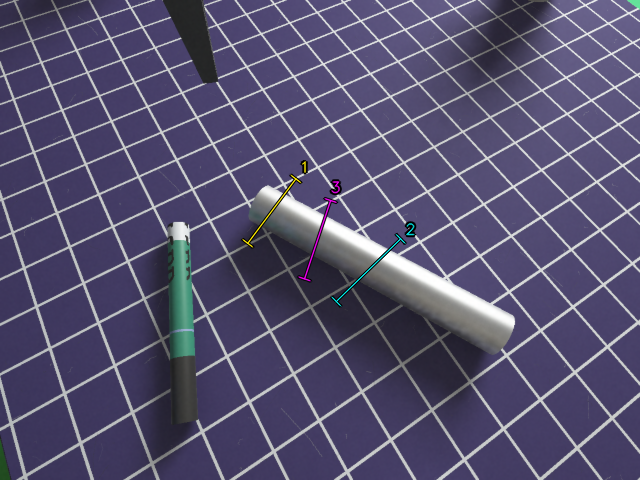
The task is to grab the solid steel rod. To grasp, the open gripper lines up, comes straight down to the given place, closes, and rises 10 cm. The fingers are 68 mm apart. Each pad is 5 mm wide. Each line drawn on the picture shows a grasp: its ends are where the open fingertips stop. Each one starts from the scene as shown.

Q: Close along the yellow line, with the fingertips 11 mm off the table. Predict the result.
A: It swings in the fingers, since they grip too far from its center of mass.

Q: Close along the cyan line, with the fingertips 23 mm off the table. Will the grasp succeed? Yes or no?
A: No

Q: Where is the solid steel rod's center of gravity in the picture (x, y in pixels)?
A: [373, 264]
